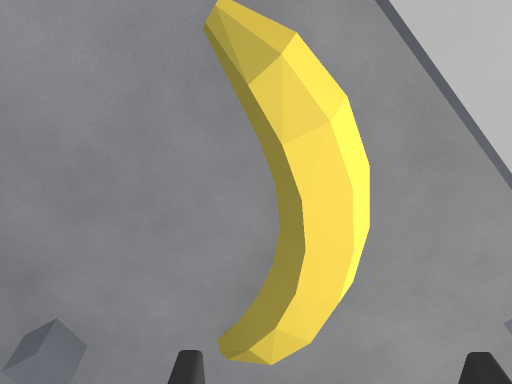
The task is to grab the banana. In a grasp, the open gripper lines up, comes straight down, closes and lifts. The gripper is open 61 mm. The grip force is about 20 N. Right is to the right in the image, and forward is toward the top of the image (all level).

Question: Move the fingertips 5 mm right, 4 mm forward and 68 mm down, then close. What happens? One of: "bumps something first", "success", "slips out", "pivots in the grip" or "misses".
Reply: success

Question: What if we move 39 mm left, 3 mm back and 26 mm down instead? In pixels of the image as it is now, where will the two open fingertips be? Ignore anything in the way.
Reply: (85, 313) and (288, 314)

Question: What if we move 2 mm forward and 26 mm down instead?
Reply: (215, 300) and (423, 301)
